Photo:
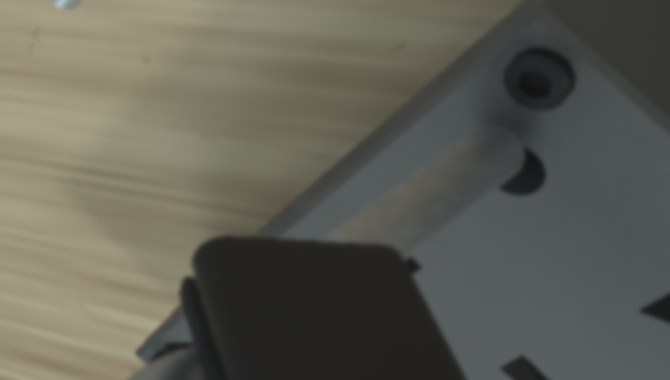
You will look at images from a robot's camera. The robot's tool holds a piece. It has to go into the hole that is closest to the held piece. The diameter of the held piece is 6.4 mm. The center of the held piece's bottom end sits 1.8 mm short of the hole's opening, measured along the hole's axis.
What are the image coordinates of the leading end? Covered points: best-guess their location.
(497, 149)

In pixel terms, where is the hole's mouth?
(514, 169)

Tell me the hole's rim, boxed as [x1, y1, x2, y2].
[483, 143, 545, 195]

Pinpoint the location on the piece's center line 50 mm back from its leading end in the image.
(244, 339)

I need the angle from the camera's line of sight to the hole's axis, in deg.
38°

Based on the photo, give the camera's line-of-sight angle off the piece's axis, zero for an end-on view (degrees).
32°

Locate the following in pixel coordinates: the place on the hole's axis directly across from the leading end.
(507, 177)

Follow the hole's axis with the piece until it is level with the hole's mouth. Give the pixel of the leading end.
(504, 142)

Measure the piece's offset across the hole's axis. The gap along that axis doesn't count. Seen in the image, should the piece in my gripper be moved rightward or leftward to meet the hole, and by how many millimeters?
Rightward, 2.6 mm

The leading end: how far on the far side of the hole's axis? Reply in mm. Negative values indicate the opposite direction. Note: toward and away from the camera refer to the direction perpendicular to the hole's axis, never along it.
-2.4

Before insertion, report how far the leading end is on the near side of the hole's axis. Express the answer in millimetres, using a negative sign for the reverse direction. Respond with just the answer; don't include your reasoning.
2.4

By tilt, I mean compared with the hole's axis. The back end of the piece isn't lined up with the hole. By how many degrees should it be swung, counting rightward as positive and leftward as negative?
+7°

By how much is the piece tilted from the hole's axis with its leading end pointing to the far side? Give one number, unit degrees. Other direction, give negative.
6

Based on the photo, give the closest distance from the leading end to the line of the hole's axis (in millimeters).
3.5 mm
